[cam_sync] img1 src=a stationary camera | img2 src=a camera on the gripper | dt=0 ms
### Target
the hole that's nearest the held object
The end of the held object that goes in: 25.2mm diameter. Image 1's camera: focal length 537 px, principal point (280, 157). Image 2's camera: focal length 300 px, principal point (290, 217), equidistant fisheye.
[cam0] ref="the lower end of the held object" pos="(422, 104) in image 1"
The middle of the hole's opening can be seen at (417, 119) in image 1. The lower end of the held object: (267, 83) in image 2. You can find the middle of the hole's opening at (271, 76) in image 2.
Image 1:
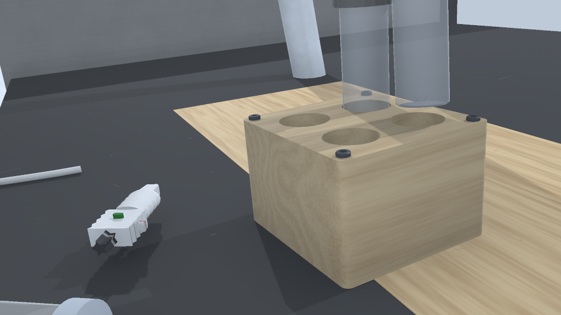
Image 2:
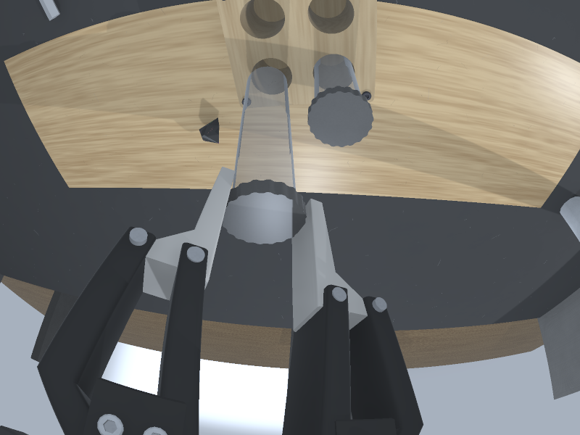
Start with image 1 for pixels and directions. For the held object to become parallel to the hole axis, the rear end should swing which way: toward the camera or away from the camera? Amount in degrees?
toward, 6 degrees
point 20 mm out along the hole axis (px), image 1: (417, 78)
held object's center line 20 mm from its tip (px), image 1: (421, 62)
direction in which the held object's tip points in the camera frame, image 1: [0.08, 0.97, 0.21]
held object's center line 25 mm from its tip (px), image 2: (266, 103)
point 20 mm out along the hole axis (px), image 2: (267, 89)
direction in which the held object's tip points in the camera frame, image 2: [-0.04, -0.79, 0.61]
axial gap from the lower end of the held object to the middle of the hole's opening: 7.6 mm
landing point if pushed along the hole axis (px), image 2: (268, 78)
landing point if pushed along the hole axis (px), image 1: (422, 119)
